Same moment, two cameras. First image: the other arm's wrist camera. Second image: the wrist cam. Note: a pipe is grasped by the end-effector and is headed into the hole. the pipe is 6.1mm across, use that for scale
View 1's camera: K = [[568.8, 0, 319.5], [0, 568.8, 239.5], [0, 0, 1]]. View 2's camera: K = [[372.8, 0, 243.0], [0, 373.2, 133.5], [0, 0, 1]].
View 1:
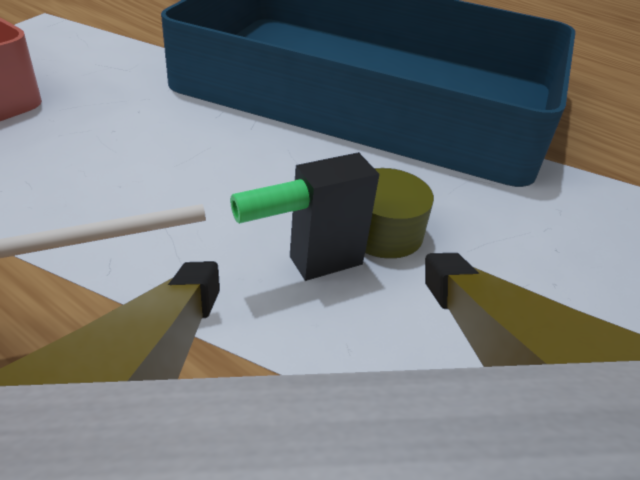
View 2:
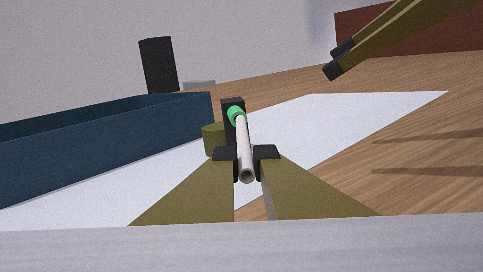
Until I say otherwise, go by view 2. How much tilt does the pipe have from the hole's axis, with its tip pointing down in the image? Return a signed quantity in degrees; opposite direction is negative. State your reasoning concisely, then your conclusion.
Tip at [240, 119]
50 mm back along its center line: [242, 140]
If it were straight, that would be at [252, 137]
The difference has a component of 3.4 px down in the image
At about 2.04 px/mm, that's 3.4 / 2.04 = 1.7 mm
Its rear end leans asin(1.7 / 50) = 2° that way, so its tip points up in the image
So: -2
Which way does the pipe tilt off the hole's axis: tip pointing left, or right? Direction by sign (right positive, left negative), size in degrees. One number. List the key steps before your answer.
Tip at [240, 119]
50 mm back along its center line: [242, 140]
If it were straight, that would be at [252, 137]
The difference has a component of 9.2 px left
At about 2.07 px/mm, that's 9.2 / 2.07 = 4.4 mm
Its rear end leans asin(4.4 / 50) = 5° that way, so its tip points right
So: 5
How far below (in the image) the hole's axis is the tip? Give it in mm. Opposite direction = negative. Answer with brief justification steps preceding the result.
Tip at [240, 119], hole at [238, 119]
Gap along the axis ≈ 11.4 mm
Pushed straight in, it lands at [238, 117]
Its miss has a component of 2.4 px up in the image
Scale that way ≈ 1.54 px/mm
Offset = 2.4 / 1.54 = 1.6 mm
So: -1.6
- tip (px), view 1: [203, 212]
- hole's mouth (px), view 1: [234, 209]
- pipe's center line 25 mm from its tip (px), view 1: [129, 225]
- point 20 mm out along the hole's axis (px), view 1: [179, 221]
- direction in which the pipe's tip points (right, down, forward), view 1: [0.93, -0.19, 0.31]
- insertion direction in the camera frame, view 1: [0.89, -0.23, 0.38]
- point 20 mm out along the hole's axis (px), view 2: [242, 125]
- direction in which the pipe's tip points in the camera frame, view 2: [-0.03, -0.24, 0.97]
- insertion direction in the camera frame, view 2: [-0.12, -0.20, 0.97]
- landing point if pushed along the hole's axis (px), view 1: [234, 205]
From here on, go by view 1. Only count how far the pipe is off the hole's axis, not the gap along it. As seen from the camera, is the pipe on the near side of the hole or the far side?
near
